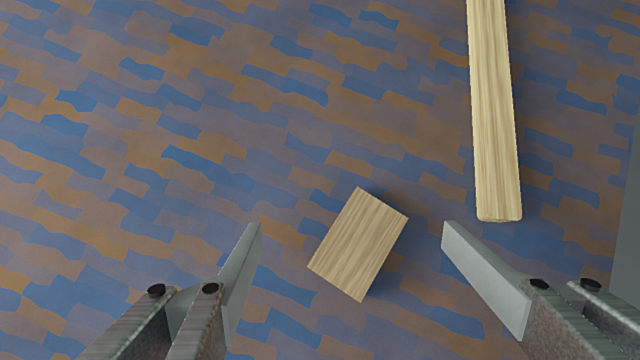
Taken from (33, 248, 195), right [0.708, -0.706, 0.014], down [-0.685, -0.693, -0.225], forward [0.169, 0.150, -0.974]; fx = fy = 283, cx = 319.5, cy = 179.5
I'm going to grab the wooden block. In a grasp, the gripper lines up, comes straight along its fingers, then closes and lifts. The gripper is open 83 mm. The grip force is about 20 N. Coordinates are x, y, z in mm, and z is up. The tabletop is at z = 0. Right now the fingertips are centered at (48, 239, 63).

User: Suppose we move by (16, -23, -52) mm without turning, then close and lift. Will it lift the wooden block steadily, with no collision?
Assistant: No

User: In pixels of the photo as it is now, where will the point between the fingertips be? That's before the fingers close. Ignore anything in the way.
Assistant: (385, 245)

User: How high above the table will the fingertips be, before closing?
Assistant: 11 mm

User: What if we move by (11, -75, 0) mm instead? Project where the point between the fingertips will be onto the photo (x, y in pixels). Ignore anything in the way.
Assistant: (499, 344)

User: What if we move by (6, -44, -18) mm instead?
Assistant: (420, 291)

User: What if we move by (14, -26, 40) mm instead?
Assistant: (459, 258)

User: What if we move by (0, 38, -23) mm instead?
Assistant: (298, 188)

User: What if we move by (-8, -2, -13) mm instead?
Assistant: (341, 252)

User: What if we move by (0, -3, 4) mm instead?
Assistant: (359, 240)

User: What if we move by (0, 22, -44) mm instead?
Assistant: (318, 212)

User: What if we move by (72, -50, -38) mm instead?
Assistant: (485, 212)
